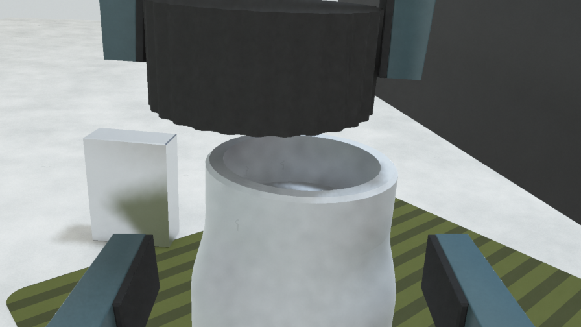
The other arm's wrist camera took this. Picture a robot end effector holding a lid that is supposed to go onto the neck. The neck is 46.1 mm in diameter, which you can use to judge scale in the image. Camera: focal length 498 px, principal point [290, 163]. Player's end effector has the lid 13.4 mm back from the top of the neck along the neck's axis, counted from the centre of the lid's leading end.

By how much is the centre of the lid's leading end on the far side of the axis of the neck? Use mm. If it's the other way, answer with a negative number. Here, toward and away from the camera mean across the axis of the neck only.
-0.5
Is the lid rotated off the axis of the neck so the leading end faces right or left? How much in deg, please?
0°
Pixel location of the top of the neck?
[301, 158]
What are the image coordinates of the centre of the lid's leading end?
[262, 102]
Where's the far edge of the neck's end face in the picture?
[300, 132]
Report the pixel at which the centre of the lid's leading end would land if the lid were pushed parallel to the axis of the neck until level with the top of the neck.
[260, 157]
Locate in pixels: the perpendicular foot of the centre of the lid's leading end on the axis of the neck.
[305, 104]
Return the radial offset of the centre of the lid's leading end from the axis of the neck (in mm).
10.0
